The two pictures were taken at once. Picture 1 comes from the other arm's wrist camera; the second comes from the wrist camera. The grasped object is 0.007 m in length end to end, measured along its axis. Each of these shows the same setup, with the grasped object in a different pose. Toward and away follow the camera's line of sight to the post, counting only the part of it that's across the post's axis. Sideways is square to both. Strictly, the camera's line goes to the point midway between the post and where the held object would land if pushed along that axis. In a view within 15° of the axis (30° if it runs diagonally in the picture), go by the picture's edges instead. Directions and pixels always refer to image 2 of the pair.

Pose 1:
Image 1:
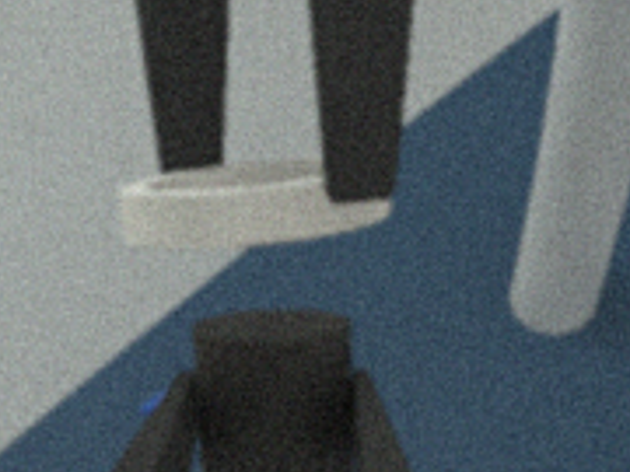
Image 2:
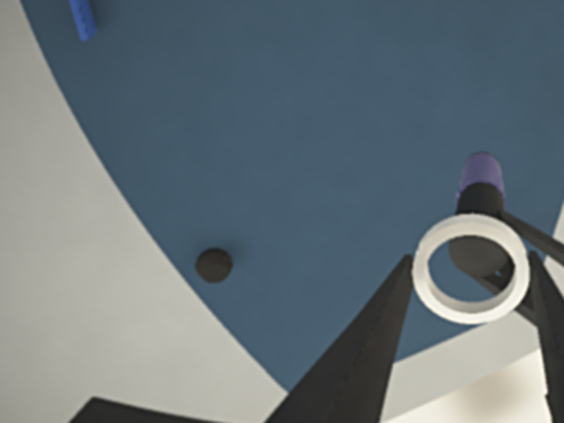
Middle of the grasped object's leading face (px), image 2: (471,265)

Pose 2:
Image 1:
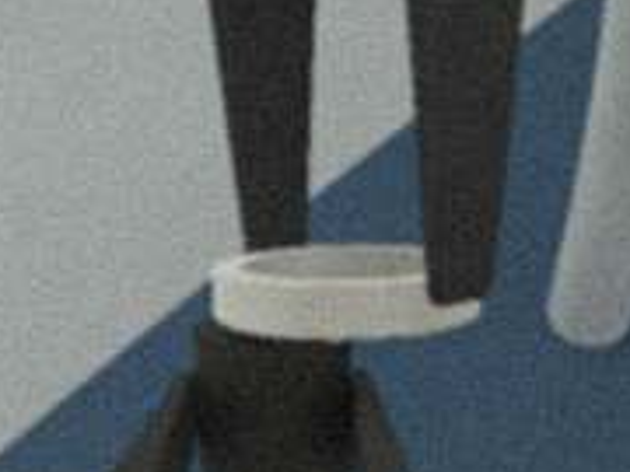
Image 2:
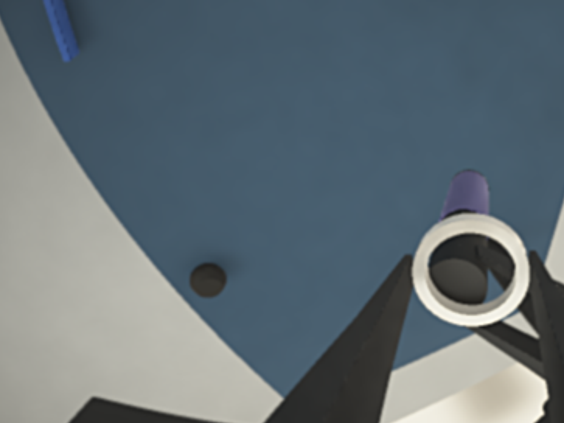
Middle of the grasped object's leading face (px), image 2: (471,267)

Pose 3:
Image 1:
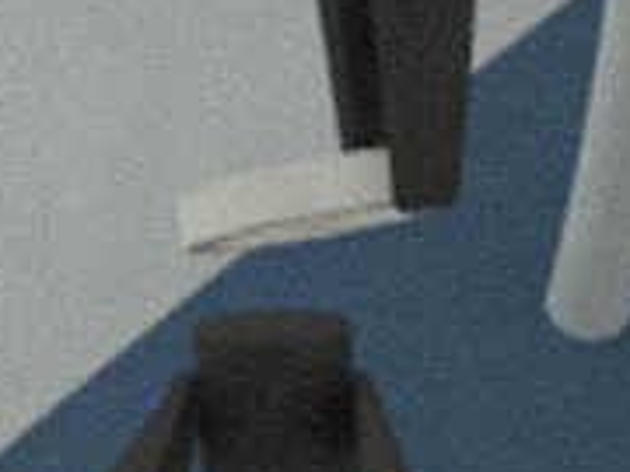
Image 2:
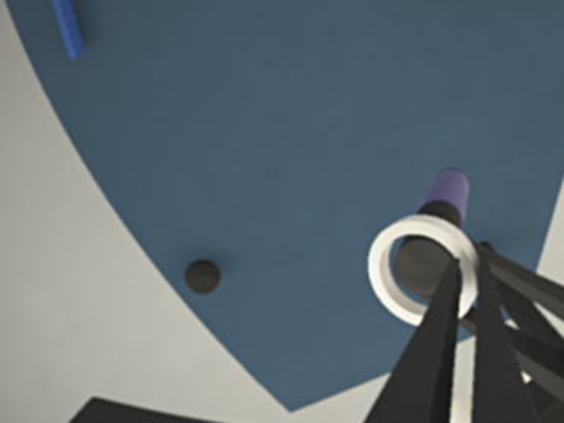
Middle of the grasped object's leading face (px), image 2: (427,268)

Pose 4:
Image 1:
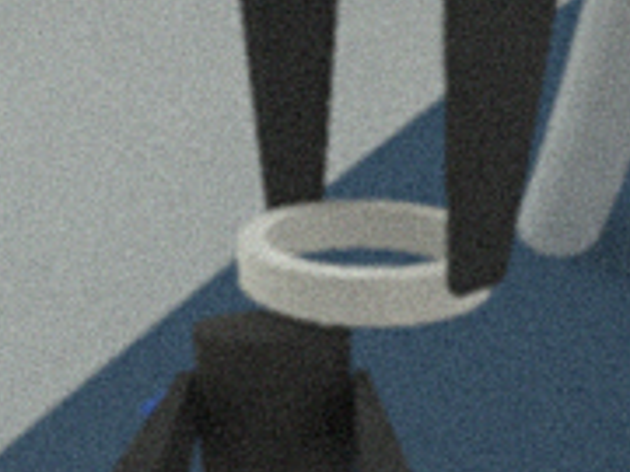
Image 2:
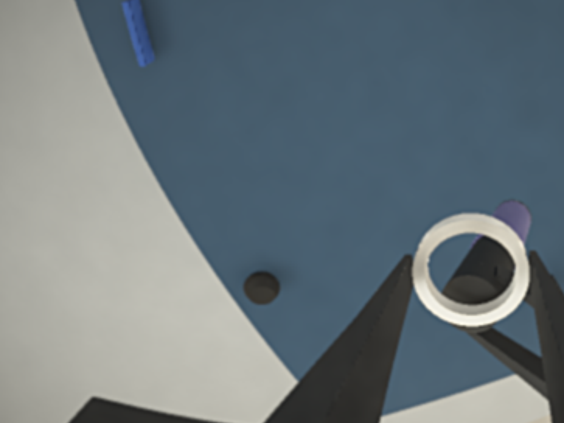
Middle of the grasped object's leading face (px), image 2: (471,267)
